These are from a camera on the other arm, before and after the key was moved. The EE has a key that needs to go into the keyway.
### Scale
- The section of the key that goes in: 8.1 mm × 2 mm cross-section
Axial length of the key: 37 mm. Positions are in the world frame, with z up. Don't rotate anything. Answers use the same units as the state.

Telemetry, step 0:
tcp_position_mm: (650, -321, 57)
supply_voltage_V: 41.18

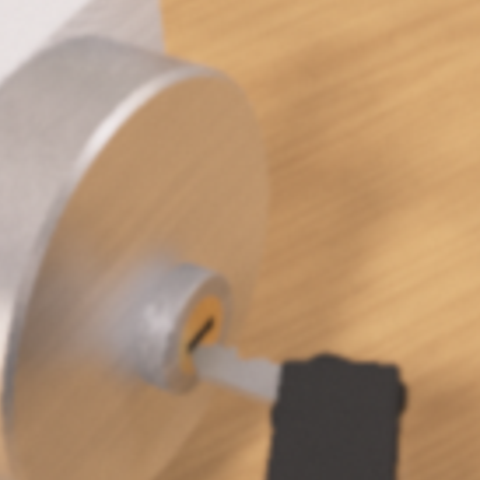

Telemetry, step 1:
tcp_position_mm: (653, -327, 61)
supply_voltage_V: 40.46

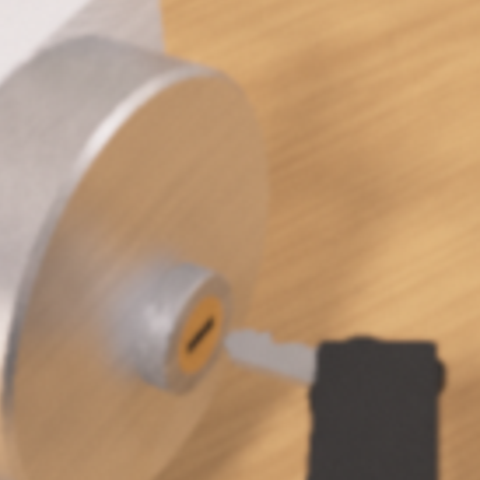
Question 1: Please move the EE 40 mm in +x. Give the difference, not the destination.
(40, 0, 0)
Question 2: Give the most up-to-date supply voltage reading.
40.46 V
